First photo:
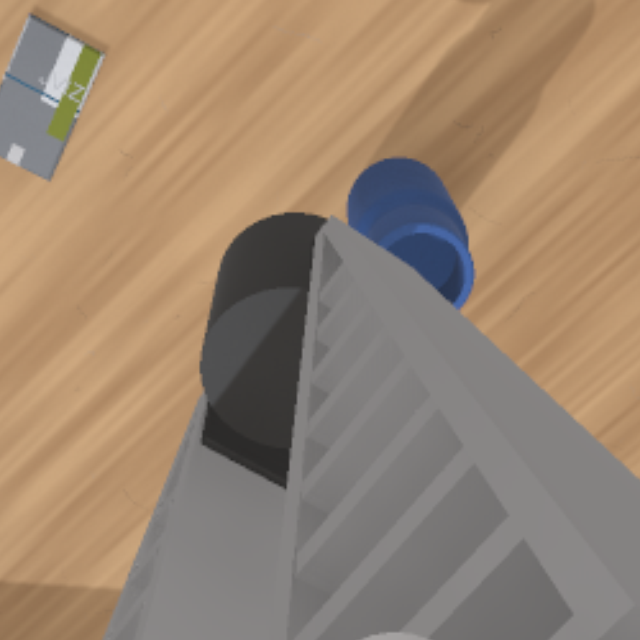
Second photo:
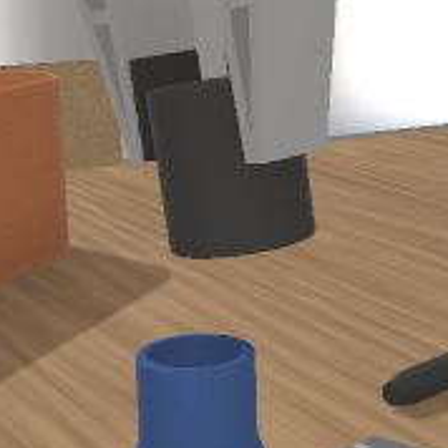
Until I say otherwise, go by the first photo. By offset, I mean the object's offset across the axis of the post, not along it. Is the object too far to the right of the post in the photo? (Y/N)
N
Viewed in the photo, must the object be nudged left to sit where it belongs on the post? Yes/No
No
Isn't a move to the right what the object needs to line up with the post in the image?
Yes
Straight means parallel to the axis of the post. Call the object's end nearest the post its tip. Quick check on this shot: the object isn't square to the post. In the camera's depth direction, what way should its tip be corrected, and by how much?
Away from the camera, 7°
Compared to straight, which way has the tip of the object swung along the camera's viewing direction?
Toward the camera
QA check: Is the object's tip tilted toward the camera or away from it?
The tip is tilted 7° toward the camera.
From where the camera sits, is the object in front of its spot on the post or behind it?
in front
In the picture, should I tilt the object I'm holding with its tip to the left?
Yes
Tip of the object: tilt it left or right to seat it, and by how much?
Left by 2°
